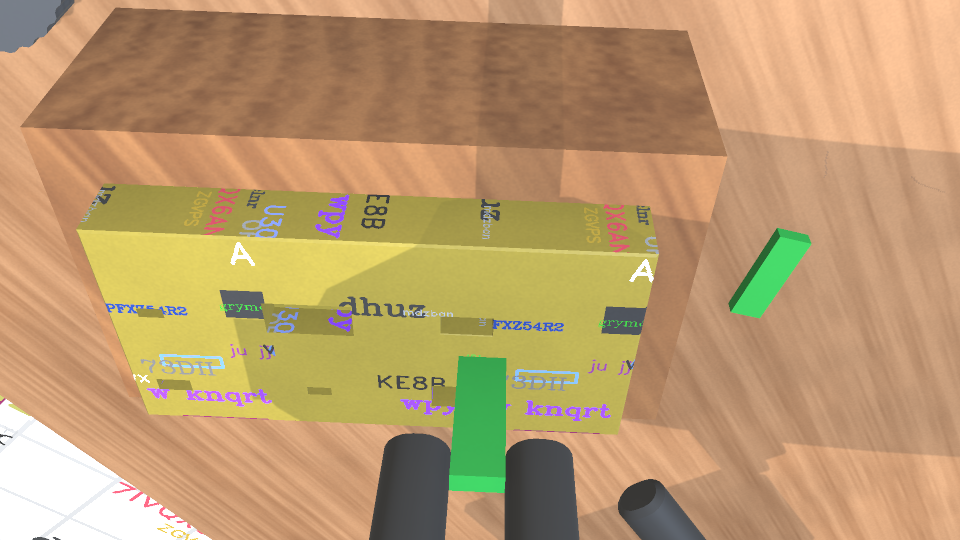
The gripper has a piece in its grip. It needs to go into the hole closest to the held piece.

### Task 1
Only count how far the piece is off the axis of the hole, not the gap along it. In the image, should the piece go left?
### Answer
Yes
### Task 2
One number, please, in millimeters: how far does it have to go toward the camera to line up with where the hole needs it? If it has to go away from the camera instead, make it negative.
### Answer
+4.2 mm
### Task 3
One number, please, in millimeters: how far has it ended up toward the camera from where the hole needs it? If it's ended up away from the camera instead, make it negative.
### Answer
-4.2 mm
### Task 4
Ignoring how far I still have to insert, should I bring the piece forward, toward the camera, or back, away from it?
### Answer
I should bring it forward.
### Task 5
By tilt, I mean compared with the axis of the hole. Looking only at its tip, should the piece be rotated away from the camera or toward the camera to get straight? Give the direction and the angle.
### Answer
Toward the camera, 8°
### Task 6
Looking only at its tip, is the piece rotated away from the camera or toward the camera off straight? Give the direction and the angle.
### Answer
Away from the camera, 8°
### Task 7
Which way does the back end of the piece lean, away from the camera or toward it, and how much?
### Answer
Toward the camera, 8 degrees.
